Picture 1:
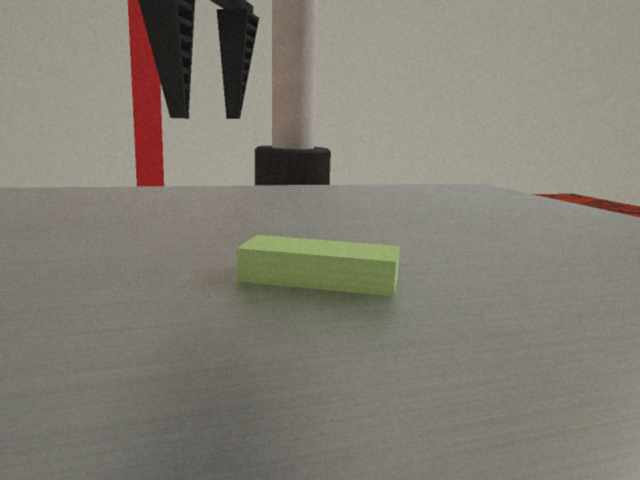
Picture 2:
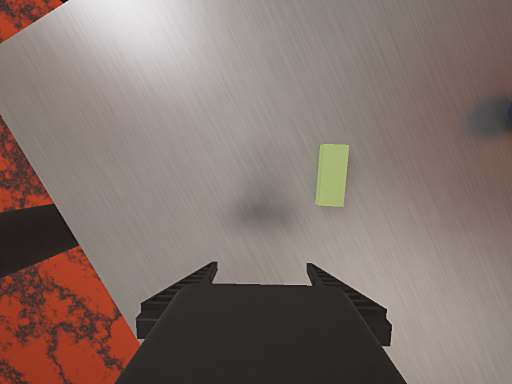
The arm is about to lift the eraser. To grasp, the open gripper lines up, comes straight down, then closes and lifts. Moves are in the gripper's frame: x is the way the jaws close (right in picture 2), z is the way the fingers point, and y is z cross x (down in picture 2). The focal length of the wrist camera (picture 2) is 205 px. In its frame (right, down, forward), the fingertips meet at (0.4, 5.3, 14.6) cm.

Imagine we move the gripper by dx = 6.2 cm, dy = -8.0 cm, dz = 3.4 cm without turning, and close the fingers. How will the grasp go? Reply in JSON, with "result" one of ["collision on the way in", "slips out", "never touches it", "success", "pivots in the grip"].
{"result": "never touches it"}

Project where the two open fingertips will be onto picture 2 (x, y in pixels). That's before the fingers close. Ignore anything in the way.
(300, 156) and (377, 156)

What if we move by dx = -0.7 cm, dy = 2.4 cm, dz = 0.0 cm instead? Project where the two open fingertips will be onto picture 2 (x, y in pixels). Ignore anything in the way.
(209, 297) and (295, 299)
